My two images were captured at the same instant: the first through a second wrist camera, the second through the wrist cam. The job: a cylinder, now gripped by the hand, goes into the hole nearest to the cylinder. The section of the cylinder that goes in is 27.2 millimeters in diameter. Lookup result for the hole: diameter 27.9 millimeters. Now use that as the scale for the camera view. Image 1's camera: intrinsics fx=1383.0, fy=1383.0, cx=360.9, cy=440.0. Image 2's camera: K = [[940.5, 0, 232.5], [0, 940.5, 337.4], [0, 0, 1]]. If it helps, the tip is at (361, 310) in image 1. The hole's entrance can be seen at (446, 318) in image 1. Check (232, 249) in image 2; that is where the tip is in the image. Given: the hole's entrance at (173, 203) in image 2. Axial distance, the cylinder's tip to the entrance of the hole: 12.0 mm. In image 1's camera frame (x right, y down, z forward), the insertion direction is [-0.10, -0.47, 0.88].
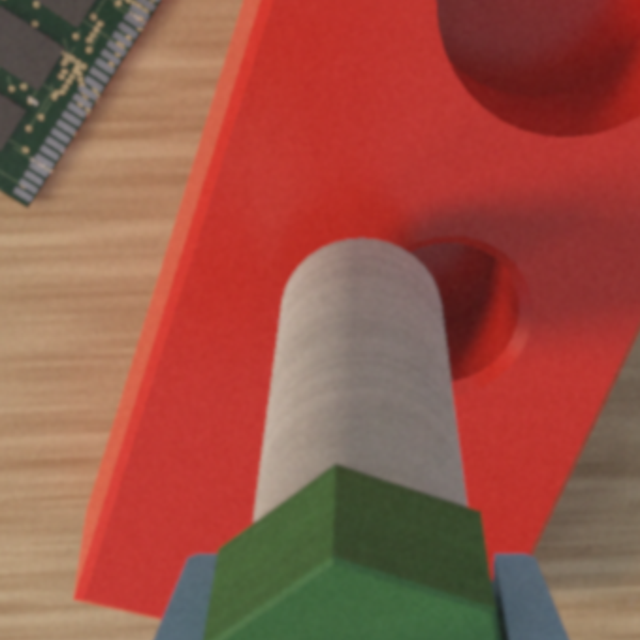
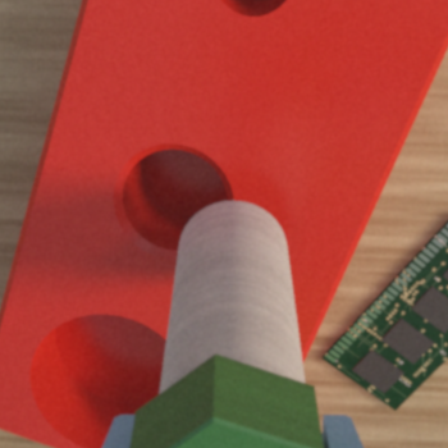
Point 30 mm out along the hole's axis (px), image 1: (473, 391)
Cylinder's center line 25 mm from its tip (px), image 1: (361, 373)
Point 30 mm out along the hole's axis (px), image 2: (154, 246)
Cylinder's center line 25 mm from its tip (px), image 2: (232, 292)
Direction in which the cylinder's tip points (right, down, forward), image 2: [0.00, -0.47, 0.88]
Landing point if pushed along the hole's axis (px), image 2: (237, 232)
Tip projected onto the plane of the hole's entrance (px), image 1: (354, 284)
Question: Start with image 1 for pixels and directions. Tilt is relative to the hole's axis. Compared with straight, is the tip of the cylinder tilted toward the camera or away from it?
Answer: The tip is tilted 2° away from the camera.
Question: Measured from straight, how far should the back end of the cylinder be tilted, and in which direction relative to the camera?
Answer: 2°, away from the camera
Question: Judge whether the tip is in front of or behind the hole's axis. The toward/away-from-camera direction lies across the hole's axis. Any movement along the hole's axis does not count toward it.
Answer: In front
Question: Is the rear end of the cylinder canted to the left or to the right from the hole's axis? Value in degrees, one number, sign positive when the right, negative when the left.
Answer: -5
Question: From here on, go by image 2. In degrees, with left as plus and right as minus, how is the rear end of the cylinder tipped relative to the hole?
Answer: -5°
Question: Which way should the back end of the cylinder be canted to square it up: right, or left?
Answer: It should be canted left.
